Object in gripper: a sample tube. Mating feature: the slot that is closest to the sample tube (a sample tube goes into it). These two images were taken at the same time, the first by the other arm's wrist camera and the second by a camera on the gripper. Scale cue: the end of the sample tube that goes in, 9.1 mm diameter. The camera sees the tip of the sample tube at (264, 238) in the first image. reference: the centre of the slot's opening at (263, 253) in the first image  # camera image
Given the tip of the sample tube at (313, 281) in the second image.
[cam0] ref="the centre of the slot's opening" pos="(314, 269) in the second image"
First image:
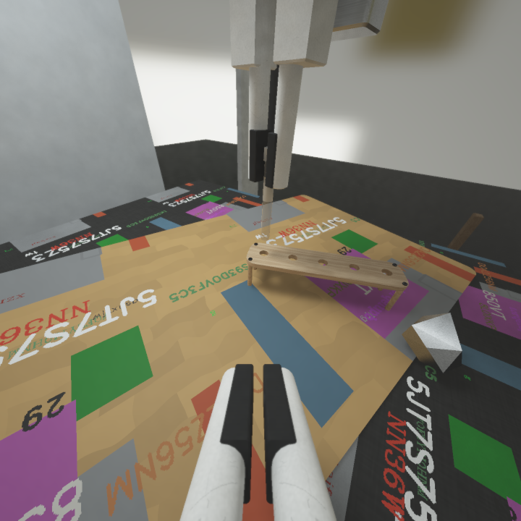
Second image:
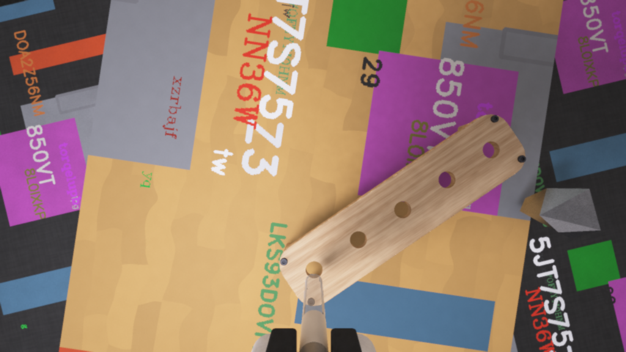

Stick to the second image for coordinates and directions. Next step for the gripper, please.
It's lined up and straight, so push it straight in.
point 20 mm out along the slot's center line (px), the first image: (265, 237)
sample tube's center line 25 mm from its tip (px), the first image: (266, 216)
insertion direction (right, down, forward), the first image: [-0.04, 0.79, 0.62]
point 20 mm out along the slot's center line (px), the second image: (314, 282)
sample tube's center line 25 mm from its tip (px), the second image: (313, 302)
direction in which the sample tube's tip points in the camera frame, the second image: [0.00, 0.00, 1.00]
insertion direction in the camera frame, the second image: [0.00, 0.00, 1.00]
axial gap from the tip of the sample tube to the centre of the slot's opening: 18.9 mm
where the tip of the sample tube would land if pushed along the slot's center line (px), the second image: (313, 269)
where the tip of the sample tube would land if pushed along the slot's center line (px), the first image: (263, 253)
